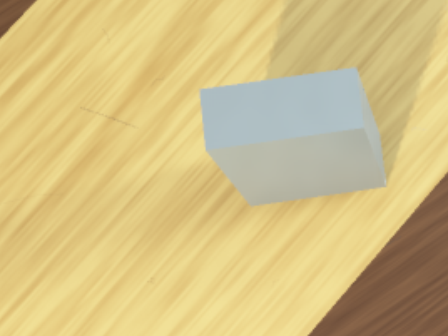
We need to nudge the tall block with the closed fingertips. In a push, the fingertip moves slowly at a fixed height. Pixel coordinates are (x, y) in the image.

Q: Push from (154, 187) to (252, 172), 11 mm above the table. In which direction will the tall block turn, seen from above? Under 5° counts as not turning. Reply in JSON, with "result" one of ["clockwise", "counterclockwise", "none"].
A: {"result": "none"}
